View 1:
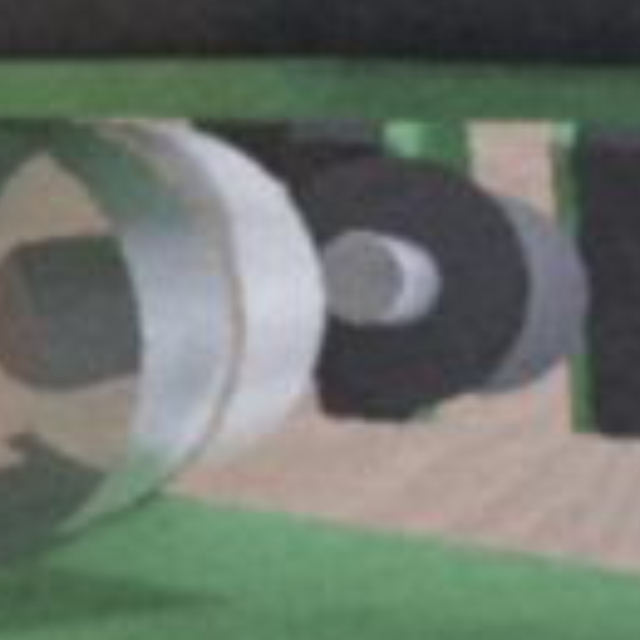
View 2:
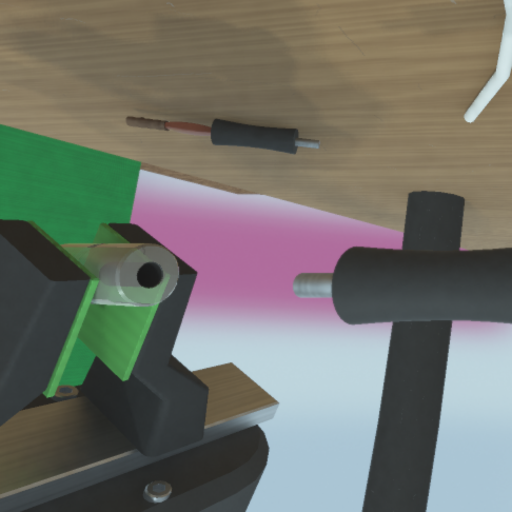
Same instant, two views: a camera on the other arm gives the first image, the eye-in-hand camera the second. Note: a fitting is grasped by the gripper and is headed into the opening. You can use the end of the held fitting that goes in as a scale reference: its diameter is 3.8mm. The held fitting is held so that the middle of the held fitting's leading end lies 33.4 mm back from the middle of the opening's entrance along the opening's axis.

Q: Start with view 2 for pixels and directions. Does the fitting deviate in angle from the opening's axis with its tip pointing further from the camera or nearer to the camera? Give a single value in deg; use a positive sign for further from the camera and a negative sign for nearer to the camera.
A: -3
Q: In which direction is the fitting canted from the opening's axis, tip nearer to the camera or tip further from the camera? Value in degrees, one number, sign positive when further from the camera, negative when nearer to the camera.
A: -3
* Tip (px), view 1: (359, 277)
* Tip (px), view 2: (301, 285)
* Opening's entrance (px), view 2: (150, 275)
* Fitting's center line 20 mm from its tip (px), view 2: (414, 285)
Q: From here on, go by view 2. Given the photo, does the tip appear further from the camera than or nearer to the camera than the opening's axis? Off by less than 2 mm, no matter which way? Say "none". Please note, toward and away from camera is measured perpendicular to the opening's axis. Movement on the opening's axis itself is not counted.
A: none
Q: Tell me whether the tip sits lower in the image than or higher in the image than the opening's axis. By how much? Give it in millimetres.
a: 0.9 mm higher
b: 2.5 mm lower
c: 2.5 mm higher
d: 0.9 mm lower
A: d
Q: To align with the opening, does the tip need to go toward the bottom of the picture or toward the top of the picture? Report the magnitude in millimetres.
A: 0.9 mm up
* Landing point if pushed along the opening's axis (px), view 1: (171, 316)
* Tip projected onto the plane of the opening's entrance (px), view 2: (153, 280)
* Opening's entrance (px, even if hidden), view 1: (142, 299)
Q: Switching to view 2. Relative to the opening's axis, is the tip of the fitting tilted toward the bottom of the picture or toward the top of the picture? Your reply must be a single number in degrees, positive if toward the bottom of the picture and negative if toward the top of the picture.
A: 2
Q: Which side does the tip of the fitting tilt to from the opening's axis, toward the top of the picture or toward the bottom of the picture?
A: Down
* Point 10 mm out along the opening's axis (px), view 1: (213, 286)
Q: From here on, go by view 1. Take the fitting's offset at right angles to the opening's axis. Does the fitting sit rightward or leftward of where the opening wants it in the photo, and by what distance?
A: Rightward, 0.9 mm
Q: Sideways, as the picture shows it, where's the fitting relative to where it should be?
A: Too far right
